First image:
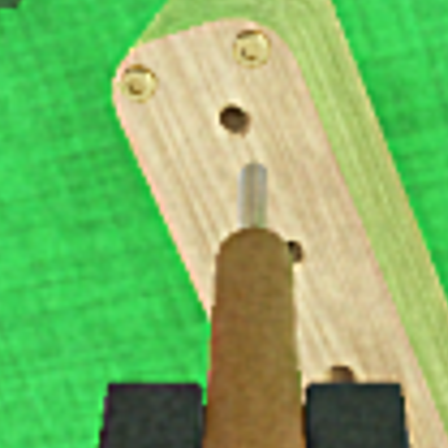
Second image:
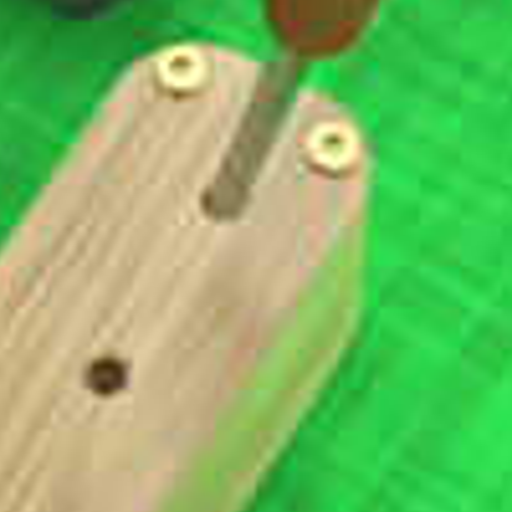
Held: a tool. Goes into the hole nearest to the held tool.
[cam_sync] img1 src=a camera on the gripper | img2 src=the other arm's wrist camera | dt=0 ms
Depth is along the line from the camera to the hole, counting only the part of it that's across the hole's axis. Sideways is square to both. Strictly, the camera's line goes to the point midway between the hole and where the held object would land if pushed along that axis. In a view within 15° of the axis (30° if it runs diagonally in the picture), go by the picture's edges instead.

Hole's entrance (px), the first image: [232, 121]
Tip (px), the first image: [254, 162]
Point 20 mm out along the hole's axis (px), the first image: [202, 179]
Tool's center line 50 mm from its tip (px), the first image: [254, 294]
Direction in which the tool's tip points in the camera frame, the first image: [0.00, -0.31, 0.95]
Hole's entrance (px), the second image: [222, 196]
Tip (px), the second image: [215, 221]
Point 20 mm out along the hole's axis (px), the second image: [221, 84]
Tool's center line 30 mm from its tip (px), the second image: [286, 69]
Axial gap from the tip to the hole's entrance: 5 mm
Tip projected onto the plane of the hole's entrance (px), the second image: [216, 246]
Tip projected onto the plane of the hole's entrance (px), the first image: [260, 148]
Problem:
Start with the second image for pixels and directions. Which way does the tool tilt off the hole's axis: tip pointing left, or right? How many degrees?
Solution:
Left, 13 degrees
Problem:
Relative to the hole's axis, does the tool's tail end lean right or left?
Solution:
Right
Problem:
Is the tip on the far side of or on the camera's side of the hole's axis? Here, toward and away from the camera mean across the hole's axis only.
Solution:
Camera's side
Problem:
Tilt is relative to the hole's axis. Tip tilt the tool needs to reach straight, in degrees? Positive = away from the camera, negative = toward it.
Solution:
-5°
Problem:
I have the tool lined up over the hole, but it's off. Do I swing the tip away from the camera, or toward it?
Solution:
Toward the camera.
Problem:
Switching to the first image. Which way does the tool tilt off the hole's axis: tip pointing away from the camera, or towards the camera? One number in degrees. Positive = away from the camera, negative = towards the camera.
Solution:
12
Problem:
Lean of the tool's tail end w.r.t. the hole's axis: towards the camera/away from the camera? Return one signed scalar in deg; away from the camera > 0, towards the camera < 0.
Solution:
-12
